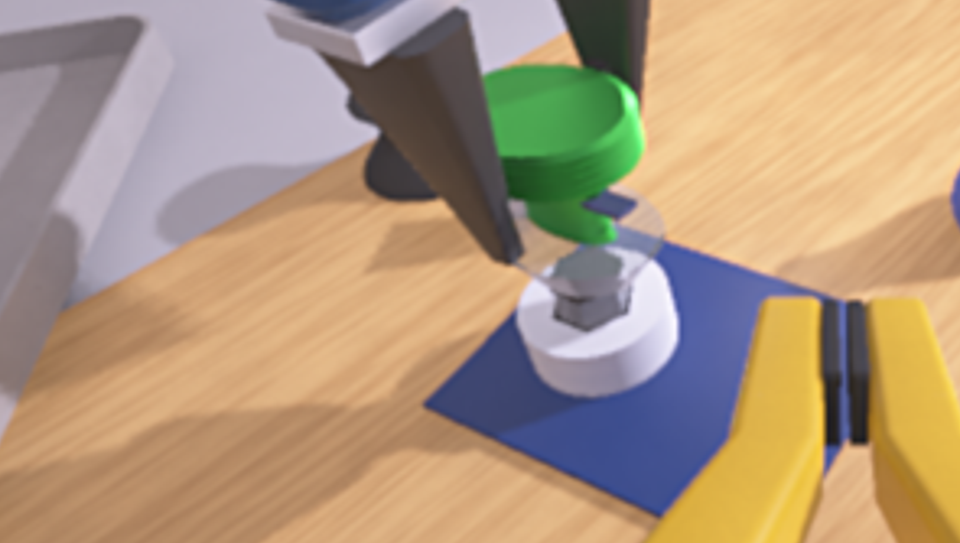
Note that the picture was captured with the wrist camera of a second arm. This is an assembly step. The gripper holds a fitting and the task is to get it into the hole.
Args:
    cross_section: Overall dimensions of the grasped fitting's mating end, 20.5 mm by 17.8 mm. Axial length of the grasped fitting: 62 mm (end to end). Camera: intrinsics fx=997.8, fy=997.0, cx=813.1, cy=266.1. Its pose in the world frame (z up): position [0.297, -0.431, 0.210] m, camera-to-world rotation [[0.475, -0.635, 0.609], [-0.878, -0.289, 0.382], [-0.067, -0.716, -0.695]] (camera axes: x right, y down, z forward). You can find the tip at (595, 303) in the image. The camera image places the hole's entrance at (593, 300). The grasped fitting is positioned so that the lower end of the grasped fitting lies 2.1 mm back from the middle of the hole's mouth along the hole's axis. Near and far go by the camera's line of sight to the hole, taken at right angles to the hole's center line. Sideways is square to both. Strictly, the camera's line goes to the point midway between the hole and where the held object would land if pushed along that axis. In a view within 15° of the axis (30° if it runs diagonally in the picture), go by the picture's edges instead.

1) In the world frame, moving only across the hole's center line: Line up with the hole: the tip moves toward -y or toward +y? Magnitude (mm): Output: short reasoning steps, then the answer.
Move to the right ≈ -0.4 mm, along [0.76, -0.65, 0.00]
Move away from the viewer ≈ 3.7 mm, along [0.65, 0.76, 0.00]
y: -0.4 × -0.65 + 3.7 × 0.76 = 3.1 mm
Answer: 3.1 mm +y
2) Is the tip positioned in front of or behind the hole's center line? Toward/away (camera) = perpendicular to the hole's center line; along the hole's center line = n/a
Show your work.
Tip at (595, 303), hole at (593, 300)
Gap along the axis ≈ 2.1 mm
Pushed straight in, it lands at (597, 308)
Its miss has a component of 9.4 px toward the viewer
Scale that way ≈ 2.55 px/mm
Offset = 9.4 / 2.55 = 3.7 mm
Answer: In front
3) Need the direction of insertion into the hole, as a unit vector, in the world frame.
[0.00, 0.00, -1.00]
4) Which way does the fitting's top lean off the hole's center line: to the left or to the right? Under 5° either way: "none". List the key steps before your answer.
Tip at (595, 303)
50 mm back along its center line: (547, 150)
If it were straight, that would be at (548, 155)
The difference has a component of 0.1 px to the right
At about 4.38 px/mm, that's 0.1 / 4.38 = 0.0 mm
Its top leans asin(0.0 / 50) = 0° that way
Answer: none
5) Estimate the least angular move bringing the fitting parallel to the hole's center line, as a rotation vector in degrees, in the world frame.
[2, -2, 0]
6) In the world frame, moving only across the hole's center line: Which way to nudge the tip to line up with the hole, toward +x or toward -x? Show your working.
Move to the right ≈ -0.4 mm, along [0.76, -0.65, 0.00]
Move away from the viewer ≈ 3.7 mm, along [0.65, 0.76, 0.00]
x: -0.4 × 0.76 + 3.7 × 0.65 = 2.1 mm
Answer: +x
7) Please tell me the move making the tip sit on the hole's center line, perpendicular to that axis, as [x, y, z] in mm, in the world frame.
[2.1, 3.1, 0.0]
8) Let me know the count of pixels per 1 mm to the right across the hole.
3.8
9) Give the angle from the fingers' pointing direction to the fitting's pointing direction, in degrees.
3
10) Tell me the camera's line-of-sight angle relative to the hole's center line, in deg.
47
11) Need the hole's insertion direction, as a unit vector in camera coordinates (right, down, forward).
[0.07, 0.72, 0.69]
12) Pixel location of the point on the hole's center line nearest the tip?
(591, 294)
